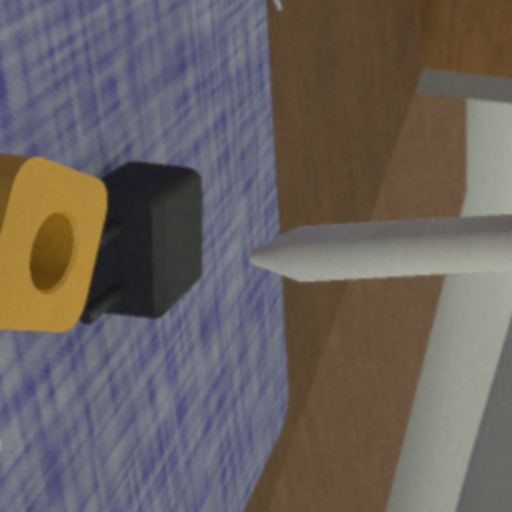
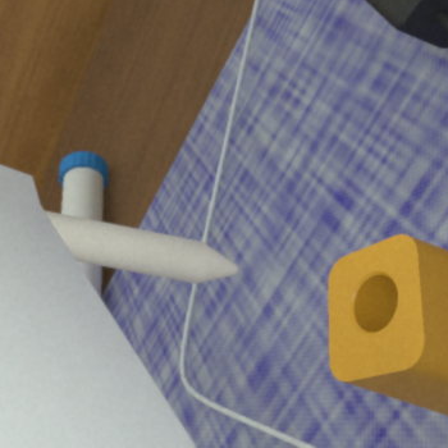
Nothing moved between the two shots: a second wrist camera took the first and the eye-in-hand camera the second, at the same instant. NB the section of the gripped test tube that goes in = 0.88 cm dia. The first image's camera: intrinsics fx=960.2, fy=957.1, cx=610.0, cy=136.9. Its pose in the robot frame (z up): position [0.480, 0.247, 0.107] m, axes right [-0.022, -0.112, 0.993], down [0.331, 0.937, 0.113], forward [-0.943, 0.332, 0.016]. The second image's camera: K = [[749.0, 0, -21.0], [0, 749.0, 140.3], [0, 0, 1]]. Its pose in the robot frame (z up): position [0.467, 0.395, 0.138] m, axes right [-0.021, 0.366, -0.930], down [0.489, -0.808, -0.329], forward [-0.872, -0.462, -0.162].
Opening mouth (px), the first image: [55, 251]
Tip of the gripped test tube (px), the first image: [251, 256]
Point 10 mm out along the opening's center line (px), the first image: [118, 258]
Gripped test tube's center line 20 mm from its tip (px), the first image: [377, 249]
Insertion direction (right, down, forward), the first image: [-0.99, -0.11, -0.02]
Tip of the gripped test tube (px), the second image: [235, 269]
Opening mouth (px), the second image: [372, 302]
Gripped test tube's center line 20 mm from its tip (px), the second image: [141, 251]
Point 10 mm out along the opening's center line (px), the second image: [332, 288]
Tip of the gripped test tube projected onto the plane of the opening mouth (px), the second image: [364, 314]
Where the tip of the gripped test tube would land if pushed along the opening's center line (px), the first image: [52, 234]
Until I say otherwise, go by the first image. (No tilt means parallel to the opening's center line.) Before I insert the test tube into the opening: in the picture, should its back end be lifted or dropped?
Dropped
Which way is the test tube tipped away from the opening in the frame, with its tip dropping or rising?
dropping
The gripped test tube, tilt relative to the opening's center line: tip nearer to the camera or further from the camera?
Further
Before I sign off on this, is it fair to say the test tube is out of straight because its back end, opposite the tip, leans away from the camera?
No
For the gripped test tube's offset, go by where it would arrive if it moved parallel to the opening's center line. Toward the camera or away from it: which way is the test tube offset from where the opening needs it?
Toward
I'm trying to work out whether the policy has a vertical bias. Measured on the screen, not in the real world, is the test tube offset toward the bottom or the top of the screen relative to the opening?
Top
